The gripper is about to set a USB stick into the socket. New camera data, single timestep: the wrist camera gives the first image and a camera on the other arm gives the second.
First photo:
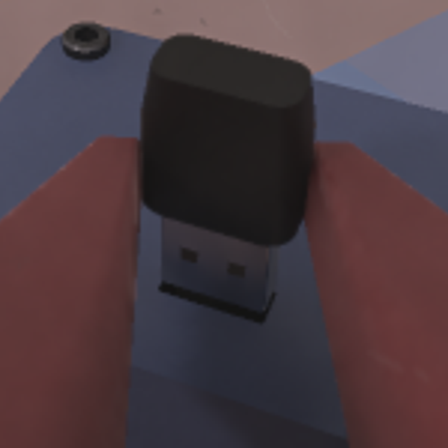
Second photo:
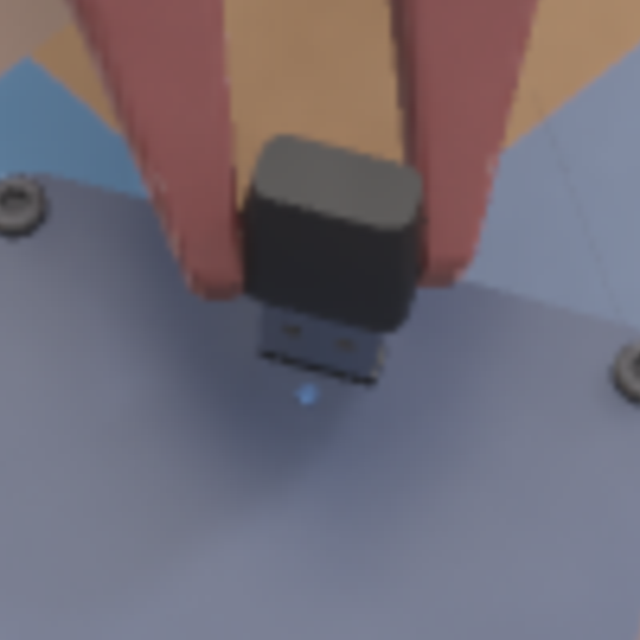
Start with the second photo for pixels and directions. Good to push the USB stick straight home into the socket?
Yes. It's lined up and straight, so slide it straight in.
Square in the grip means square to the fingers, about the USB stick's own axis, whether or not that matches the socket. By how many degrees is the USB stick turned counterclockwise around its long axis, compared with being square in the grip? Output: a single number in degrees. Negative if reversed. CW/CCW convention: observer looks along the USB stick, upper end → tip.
-21
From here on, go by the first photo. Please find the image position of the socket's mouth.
(216, 291)
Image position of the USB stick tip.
(217, 283)
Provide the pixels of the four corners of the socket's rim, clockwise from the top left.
(172, 259), (277, 292), (263, 324), (156, 290)
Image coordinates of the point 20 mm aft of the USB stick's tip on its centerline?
(226, 148)
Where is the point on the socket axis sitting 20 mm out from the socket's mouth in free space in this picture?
(225, 158)
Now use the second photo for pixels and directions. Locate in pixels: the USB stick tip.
(322, 347)
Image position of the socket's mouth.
(322, 352)
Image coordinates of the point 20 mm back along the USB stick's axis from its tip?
(331, 241)
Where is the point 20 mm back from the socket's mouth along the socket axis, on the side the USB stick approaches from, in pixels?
(331, 248)
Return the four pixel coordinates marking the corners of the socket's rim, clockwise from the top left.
(270, 316), (387, 348), (375, 388), (256, 356)
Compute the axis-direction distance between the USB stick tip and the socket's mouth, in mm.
1
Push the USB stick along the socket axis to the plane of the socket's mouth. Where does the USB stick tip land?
(321, 353)
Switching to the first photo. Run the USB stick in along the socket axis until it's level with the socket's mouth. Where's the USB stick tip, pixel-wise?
(217, 290)
